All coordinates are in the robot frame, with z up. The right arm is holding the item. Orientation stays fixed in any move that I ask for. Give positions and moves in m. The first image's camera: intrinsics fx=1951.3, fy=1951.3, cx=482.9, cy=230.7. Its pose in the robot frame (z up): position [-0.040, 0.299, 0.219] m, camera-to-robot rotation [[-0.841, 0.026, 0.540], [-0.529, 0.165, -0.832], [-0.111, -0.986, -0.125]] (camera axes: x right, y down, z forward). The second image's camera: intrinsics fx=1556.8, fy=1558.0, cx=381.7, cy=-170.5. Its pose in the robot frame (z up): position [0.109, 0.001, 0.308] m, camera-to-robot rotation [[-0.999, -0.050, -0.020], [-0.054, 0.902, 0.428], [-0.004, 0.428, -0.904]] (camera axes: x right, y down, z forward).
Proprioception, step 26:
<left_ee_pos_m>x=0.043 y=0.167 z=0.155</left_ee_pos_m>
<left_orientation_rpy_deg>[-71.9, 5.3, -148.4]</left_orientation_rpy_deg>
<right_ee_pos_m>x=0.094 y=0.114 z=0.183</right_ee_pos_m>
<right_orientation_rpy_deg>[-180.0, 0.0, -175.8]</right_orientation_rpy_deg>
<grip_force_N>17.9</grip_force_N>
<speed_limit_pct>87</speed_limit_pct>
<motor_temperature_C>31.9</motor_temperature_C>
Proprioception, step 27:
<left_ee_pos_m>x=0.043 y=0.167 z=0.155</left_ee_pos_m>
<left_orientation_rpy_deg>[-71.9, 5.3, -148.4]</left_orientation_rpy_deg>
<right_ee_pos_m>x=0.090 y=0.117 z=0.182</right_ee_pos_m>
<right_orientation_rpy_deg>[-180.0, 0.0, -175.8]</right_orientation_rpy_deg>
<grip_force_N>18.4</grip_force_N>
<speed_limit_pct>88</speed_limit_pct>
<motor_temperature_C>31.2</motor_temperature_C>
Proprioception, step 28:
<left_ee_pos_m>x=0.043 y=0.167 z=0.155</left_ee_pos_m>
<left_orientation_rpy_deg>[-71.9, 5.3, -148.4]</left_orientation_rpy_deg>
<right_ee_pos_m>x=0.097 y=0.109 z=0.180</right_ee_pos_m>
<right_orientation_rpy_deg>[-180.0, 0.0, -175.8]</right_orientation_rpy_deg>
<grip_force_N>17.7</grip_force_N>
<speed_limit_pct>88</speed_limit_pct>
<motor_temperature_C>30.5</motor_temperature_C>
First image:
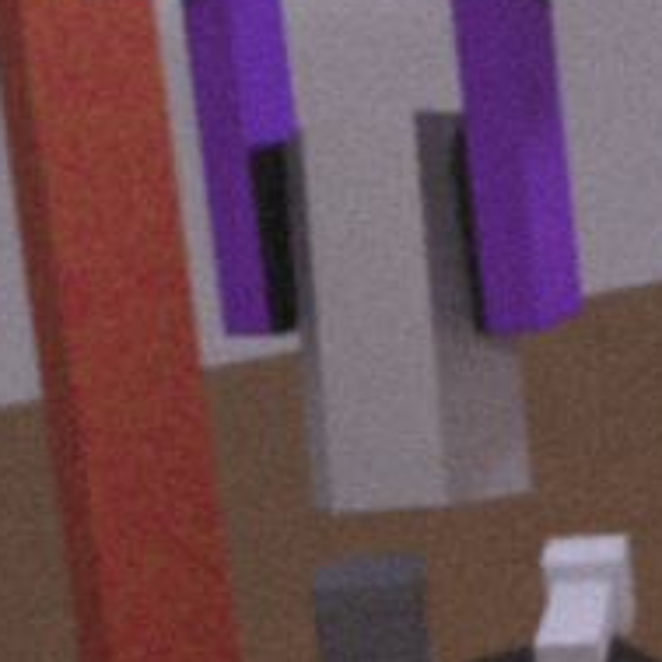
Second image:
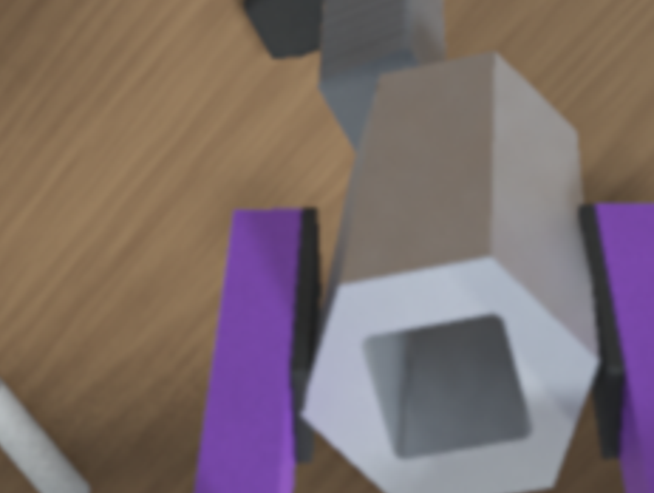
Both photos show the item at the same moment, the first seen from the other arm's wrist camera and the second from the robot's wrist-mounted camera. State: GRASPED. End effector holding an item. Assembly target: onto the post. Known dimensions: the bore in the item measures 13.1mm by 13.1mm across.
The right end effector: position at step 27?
x=0.090 y=0.117 z=0.182
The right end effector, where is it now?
x=0.097 y=0.109 z=0.180
